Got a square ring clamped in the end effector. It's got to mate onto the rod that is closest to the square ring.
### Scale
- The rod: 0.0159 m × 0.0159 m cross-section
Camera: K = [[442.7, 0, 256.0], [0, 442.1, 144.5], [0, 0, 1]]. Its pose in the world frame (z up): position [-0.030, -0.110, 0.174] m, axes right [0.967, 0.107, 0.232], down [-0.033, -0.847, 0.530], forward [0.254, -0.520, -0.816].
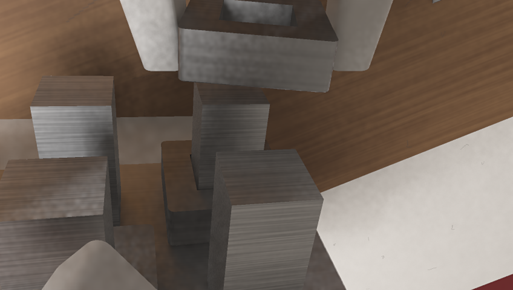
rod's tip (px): (230, 89)
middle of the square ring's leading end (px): (254, 59)
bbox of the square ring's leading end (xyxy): [176, 31, 329, 93]
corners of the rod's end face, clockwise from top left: (194, 76), (254, 76), (270, 104), (202, 104)
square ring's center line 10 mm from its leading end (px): (258, 17)
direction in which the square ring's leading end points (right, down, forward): [-0.09, 0.84, 0.53]
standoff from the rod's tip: 7.9 mm
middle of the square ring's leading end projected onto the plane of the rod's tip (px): (250, 89)
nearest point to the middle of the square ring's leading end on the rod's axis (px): (233, 59)
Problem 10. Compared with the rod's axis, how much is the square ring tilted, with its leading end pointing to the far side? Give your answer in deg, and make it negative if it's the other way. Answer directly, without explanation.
1
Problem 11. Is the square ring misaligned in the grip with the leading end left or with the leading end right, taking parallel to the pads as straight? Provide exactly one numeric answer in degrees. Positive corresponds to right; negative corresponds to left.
-5
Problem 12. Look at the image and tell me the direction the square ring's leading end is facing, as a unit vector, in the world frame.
[0.02, -1.00, -0.01]
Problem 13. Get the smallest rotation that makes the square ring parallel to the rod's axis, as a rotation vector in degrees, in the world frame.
[-1, 0, -1]
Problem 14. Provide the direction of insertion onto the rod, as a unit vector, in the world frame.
[0.00, -1.00, 0.00]
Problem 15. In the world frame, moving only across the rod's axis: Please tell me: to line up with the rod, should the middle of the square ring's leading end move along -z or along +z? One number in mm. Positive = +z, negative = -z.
0.2
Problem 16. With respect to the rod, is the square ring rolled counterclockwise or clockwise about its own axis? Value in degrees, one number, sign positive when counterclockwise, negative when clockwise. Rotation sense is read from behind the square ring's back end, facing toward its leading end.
-13
